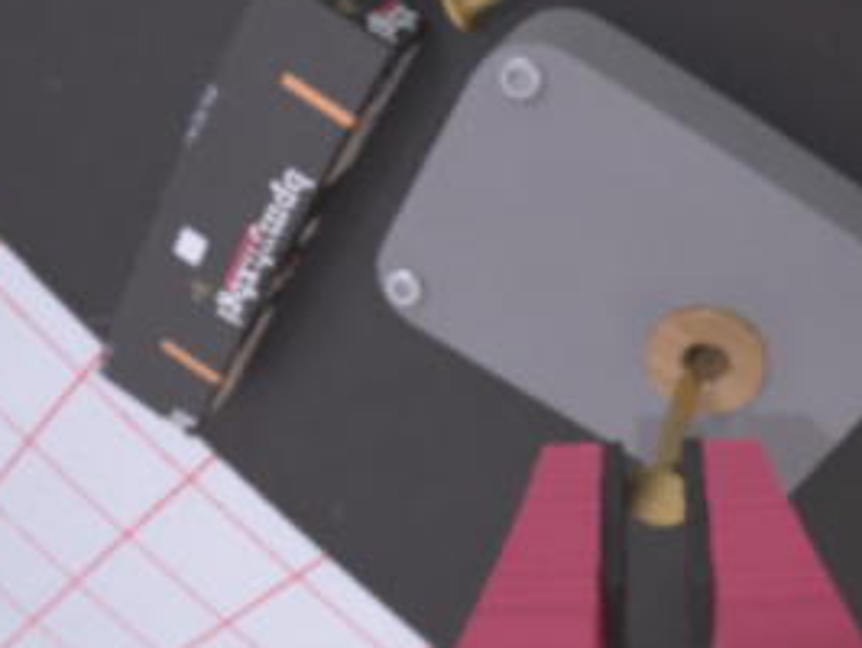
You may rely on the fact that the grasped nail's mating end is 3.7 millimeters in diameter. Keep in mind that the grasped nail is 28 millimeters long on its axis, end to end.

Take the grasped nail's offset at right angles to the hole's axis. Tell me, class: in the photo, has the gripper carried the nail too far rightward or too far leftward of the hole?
It has carried it too far leftward.
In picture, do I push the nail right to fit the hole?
Yes
